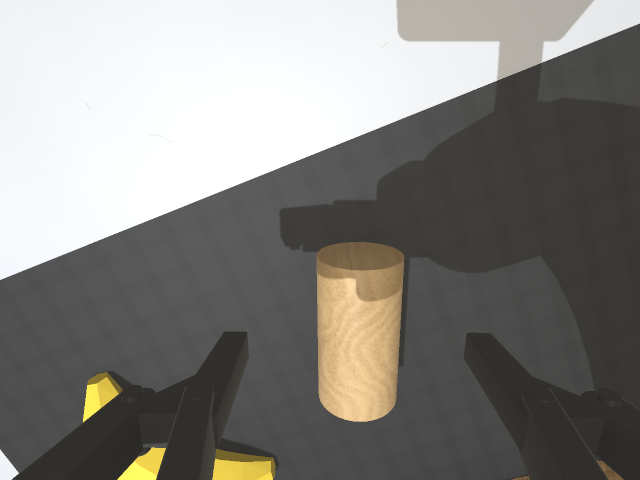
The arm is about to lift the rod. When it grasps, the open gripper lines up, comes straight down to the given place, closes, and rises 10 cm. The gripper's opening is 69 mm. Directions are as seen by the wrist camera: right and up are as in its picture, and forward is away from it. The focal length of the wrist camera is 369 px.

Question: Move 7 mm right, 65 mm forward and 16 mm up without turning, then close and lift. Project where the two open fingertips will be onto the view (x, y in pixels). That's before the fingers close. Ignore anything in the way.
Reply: [287, 274] and [427, 275]

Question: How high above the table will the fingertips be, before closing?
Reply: 8 mm

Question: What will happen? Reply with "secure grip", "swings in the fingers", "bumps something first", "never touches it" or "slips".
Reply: secure grip

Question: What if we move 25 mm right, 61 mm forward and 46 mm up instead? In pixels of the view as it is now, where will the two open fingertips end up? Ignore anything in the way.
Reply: [323, 215] and [465, 215]

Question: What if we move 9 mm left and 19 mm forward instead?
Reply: [234, 330] and [421, 331]

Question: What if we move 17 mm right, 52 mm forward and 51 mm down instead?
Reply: [307, 424] and [457, 425]

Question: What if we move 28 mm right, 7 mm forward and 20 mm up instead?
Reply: [334, 279] and [539, 280]
